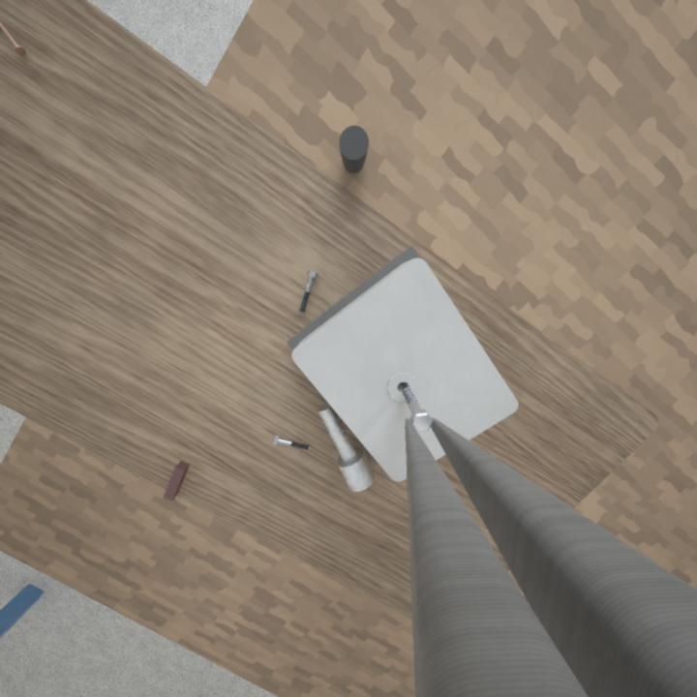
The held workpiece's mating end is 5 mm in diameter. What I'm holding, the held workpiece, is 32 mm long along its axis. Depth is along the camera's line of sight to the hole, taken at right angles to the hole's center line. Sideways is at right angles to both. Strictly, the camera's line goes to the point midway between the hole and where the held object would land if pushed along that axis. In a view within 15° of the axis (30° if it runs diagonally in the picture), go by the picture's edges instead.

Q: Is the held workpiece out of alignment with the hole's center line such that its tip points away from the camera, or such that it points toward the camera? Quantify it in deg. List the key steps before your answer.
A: Tip at (406, 391)
30 mm back along its center line: (420, 420)
If it were straight, that would be at (420, 420)
The difference has a component of 0.0 px toward the camera
At about 2.2 px/mm, that's 0.0 / 2.2 = 0.0 mm
Its back end leans asin(0.0 / 30) = 0° that way
Answer: 0 deg
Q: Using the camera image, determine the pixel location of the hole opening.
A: (403, 387)
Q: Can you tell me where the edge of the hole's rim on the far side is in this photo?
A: (405, 392)
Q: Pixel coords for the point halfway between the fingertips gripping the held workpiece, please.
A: (419, 422)
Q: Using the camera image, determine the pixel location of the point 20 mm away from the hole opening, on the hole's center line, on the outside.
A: (411, 404)
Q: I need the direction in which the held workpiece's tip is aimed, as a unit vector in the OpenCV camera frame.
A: [0.01, -0.24, 0.97]
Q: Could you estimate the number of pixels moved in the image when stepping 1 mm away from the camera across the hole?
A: 1.7
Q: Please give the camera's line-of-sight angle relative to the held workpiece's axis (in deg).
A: 25 deg
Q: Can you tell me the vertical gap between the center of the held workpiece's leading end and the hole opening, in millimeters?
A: 5.5 mm
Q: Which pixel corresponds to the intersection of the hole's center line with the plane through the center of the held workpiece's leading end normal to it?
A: (405, 391)
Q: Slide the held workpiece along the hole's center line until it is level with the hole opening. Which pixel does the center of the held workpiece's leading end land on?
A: (404, 387)
